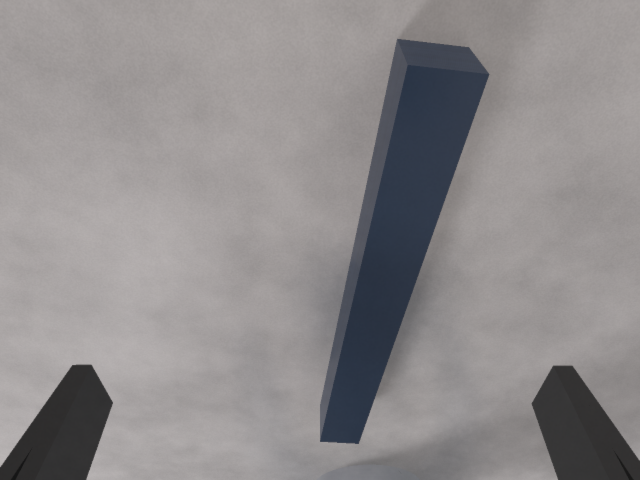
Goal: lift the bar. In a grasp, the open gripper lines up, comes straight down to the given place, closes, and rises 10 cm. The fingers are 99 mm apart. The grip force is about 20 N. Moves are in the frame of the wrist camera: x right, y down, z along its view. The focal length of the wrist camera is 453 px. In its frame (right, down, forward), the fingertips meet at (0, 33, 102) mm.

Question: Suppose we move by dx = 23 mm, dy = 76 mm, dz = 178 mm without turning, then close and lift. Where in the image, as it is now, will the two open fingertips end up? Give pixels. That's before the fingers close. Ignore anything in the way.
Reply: (277, 415) and (437, 415)

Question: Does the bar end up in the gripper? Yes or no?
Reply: Yes

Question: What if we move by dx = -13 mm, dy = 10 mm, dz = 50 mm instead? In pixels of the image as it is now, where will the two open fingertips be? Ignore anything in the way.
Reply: (134, 367) and (429, 368)

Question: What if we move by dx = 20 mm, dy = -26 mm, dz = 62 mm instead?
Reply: (239, 259) and (512, 259)

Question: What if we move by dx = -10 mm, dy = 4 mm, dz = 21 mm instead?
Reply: (104, 375) and (468, 375)

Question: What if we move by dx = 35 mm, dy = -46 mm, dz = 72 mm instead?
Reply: (283, 205) and (540, 205)
